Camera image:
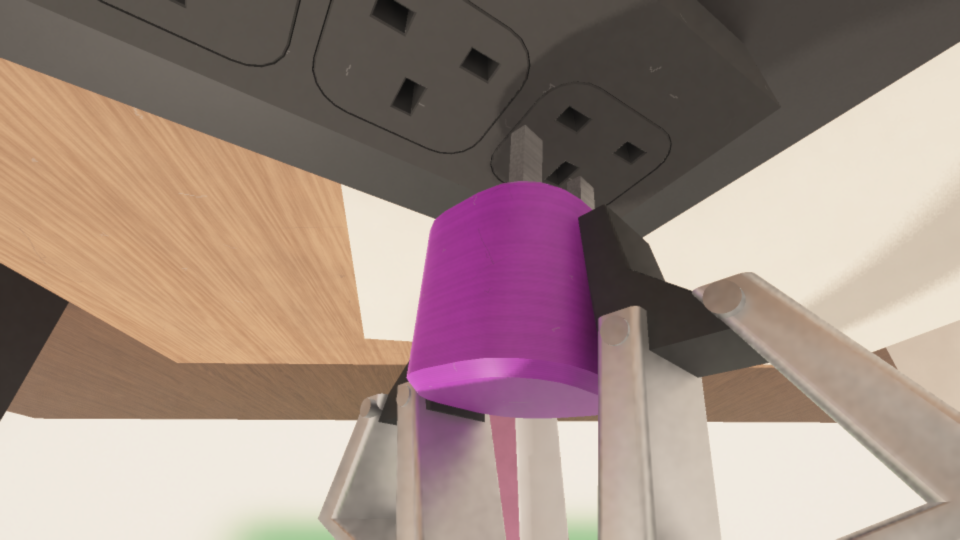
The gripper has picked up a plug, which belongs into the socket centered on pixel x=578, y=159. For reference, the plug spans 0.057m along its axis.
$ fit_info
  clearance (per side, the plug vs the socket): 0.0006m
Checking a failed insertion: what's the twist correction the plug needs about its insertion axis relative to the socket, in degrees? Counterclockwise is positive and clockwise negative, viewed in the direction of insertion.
14°

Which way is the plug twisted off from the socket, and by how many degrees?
Clockwise, 14°

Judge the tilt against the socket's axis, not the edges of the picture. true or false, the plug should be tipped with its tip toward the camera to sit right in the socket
false

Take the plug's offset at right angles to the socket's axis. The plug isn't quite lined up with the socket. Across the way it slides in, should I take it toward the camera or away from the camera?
away

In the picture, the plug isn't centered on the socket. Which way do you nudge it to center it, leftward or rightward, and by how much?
Rightward, 15.1 mm

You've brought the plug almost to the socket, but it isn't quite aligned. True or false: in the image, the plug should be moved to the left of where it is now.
False

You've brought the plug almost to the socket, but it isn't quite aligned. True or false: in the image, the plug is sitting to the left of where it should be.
True

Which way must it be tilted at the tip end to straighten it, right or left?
left

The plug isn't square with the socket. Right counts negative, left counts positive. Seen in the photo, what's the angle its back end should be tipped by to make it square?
-5°

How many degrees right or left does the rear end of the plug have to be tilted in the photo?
5° right.
